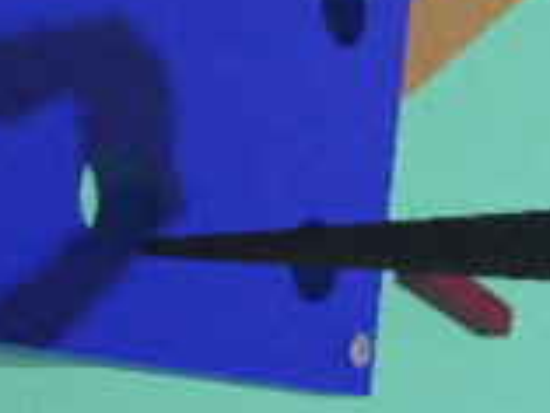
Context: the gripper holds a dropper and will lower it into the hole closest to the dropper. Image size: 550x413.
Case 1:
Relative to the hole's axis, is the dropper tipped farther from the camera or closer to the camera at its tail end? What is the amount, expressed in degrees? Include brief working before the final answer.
Tip at (147, 247)
30 mm back along its center line: (465, 246)
If it were straight, that would be at (463, 248)
The difference has a component of 2.9 px farther from the camera
At about 4.8 px/mm, that's 2.9 / 4.8 = 0.6 mm
Its tail end leans asin(0.6 / 30) = 1° that way, so its tip points closer to the camera
So: 1° farther
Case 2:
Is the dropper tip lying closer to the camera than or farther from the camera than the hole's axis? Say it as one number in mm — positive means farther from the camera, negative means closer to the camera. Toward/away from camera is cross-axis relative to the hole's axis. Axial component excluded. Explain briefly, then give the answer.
Tip at (147, 247), hole at (123, 196)
Gap along the axis ≈ 1.6 mm
Pushed straight in, it lands at (130, 247)
Its miss has a component of 7.1 px farther from the camera
Scale that way ≈ 7.74 px/mm
Offset = 7.1 / 7.74 = 0.9 mm
So: 0.9
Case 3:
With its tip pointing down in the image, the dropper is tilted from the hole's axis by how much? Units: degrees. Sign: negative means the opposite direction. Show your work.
Tip at (147, 247)
30 mm back along its center line: (465, 246)
If it were straight, that would be at (463, 248)
The difference has a component of 2.6 px up in the image
At about 10.76 px/mm, that's 2.6 / 10.76 = 0.2 mm
Its tail end leans asin(0.2 / 30) = 0° that way
So: 0
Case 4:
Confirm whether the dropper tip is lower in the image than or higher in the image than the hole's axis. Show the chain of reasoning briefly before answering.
Tip at (147, 247), hole at (123, 196)
Gap along the axis ≈ 1.6 mm
Pushed straight in, it lands at (130, 247)
Its miss has a component of 51.0 px down in the image
Scale that way ≈ 10.73 px/mm
Offset = 51.0 / 10.73 = 4.8 mm
So: Lower
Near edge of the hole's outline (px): (81, 195)
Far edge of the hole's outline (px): (161, 197)
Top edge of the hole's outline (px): (122, 141)
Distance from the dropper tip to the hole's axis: 4.8 mm
